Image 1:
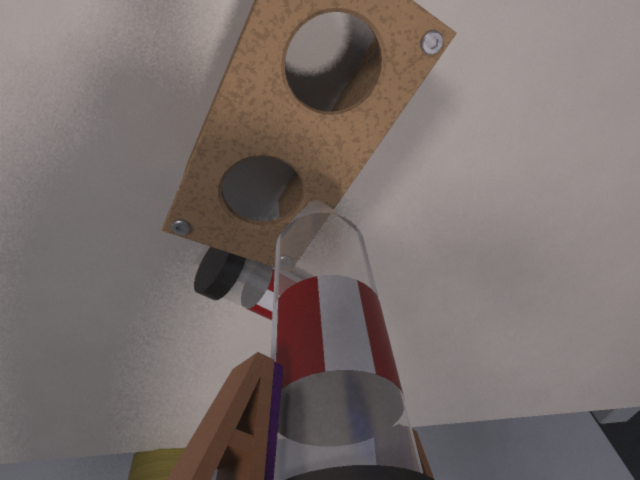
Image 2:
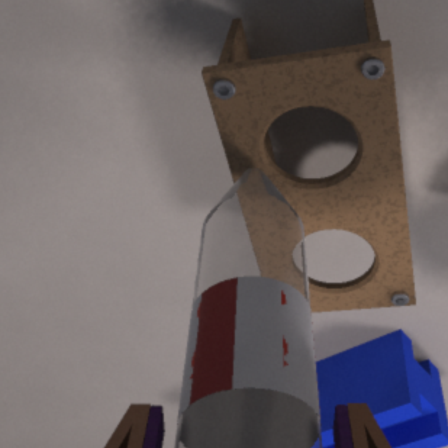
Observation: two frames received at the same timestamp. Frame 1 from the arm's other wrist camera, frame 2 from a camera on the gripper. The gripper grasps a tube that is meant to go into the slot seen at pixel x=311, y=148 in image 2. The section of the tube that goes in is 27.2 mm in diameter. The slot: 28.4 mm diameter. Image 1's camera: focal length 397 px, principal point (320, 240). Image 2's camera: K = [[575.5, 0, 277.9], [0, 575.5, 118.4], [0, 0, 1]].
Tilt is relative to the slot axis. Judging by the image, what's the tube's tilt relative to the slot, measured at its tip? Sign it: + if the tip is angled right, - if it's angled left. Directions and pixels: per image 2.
-5°
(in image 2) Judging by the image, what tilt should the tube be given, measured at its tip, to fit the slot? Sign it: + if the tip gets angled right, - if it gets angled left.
5°
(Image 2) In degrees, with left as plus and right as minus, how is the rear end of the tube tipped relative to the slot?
-5°
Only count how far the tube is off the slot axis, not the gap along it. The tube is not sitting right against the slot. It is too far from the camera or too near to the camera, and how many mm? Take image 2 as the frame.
Too far from the camera, by 9.7 mm.
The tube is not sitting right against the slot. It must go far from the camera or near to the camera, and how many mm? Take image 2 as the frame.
Near to the camera, by 9.7 mm.
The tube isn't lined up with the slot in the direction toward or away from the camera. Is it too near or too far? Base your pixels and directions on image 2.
Too far
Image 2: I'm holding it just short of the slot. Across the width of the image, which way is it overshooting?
To the left.
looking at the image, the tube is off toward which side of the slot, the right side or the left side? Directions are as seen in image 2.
the left side
